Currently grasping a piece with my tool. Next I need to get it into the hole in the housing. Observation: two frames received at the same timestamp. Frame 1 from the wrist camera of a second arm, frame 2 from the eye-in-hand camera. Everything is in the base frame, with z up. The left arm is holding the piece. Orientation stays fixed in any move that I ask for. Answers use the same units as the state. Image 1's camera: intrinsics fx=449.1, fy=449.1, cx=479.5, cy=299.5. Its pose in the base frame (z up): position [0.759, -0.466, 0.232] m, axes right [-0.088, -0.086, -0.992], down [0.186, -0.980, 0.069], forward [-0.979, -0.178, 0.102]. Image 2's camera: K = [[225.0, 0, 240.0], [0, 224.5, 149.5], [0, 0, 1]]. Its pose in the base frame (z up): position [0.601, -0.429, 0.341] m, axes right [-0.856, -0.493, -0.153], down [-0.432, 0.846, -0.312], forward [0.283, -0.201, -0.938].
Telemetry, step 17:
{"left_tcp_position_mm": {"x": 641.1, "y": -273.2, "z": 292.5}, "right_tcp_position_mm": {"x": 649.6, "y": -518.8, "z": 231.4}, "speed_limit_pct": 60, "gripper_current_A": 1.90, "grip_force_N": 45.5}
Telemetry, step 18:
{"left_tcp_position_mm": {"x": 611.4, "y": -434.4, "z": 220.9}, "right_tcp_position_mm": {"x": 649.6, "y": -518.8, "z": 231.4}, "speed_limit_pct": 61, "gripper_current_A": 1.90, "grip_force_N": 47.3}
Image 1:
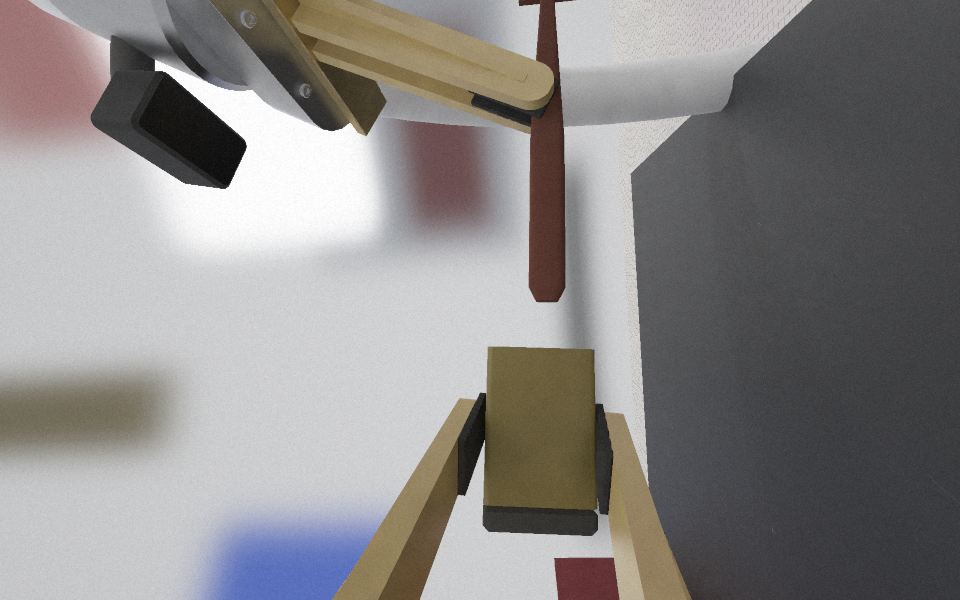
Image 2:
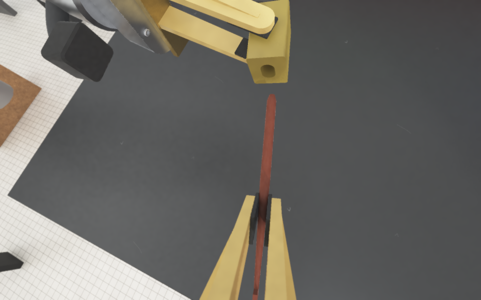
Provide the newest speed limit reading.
61%
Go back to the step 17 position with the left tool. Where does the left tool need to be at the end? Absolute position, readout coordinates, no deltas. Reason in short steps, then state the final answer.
Now at {"x": 611.4, "y": -434.4, "z": 220.9}
Move by {"x": 29.7, "y": 161.2, "z": 71.6}
x: 611.4 + 29.7 = 641.1
y: -434.4 + 161.2 = -273.2
z: 220.9 + 71.6 = 292.5
Answer: {"x": 641.1, "y": -273.2, "z": 292.5}
